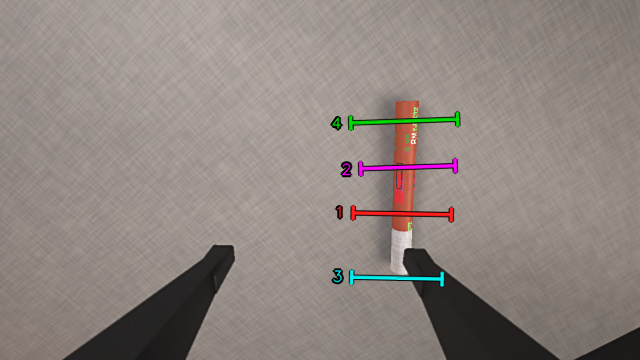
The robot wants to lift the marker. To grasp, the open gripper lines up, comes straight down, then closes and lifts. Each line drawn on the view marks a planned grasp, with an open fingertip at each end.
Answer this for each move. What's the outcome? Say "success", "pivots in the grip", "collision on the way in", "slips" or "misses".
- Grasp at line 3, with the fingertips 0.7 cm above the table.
misses
